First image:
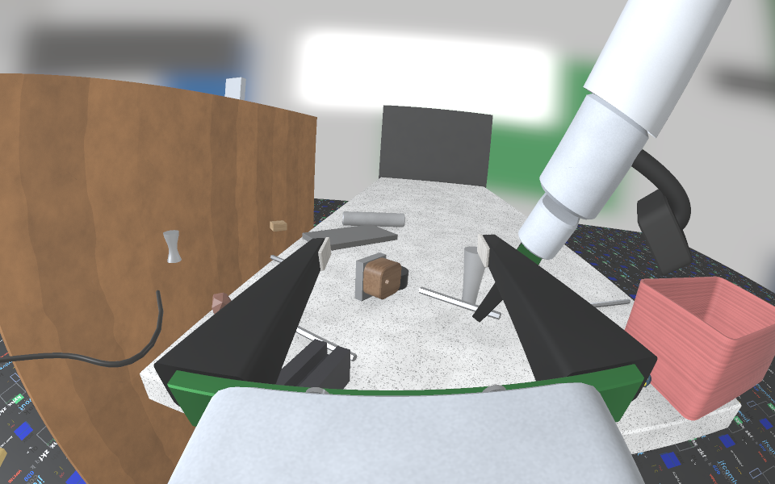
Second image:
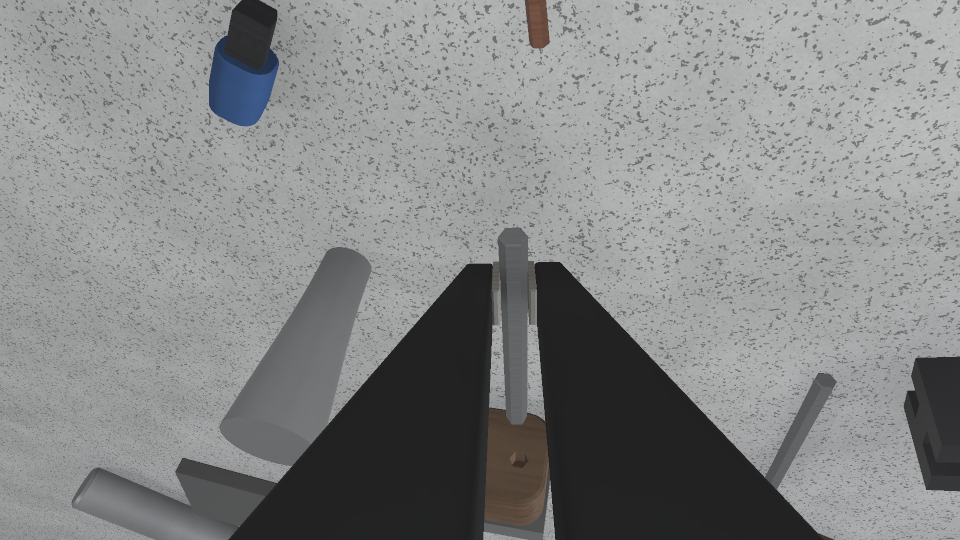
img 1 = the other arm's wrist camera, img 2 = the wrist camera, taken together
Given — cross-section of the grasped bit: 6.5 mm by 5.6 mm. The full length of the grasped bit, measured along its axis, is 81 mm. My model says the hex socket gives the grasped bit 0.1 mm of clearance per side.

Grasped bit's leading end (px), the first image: (420, 289)
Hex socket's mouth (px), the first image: (387, 281)
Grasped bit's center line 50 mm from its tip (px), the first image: (468, 305)
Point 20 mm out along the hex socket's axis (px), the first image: (403, 287)
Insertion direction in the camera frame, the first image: [-0.80, -0.22, 0.56]
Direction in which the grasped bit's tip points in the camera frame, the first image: [-0.80, -0.22, 0.56]
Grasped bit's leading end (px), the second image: (516, 416)
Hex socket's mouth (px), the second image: (518, 459)
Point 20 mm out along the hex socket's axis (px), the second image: (518, 433)
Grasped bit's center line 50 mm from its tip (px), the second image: (514, 320)
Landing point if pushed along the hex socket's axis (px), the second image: (517, 469)
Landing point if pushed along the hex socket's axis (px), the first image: (387, 278)
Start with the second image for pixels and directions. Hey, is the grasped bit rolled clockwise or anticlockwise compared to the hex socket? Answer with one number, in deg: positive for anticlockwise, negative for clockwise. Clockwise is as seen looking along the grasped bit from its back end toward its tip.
10
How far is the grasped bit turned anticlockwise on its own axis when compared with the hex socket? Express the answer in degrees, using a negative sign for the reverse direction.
10
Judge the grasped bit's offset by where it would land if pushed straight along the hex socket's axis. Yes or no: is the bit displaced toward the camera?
Yes
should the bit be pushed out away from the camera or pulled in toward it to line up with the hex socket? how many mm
pushed out away from the camera, 4 mm
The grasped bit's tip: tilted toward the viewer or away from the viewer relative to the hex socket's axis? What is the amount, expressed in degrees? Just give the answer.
0°
